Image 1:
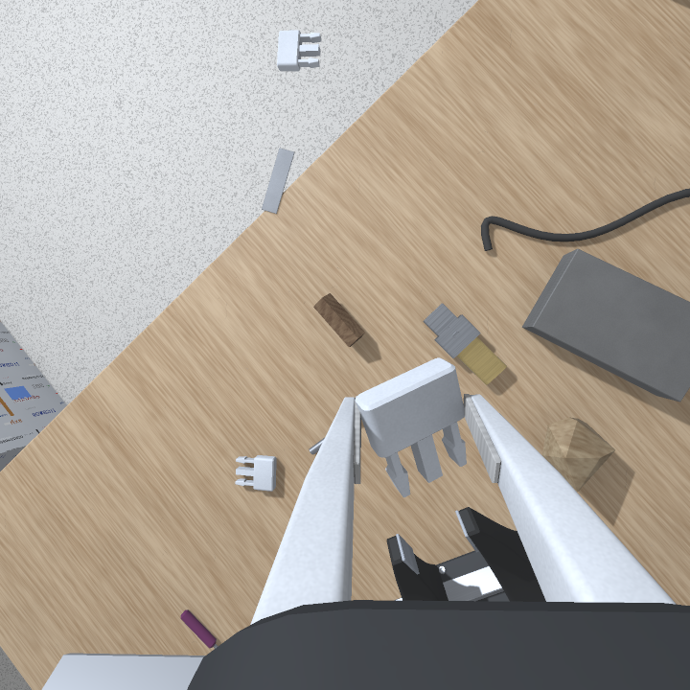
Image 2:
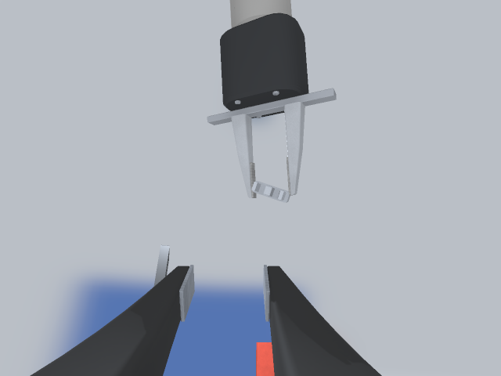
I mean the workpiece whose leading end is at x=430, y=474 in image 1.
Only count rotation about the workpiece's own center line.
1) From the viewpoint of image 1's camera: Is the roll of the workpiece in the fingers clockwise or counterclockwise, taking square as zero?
counterclockwise
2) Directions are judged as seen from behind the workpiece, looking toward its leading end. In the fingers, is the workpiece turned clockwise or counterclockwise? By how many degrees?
23° counterclockwise
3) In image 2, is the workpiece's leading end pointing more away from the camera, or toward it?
toward
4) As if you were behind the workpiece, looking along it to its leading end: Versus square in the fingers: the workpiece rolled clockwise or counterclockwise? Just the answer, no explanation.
counterclockwise
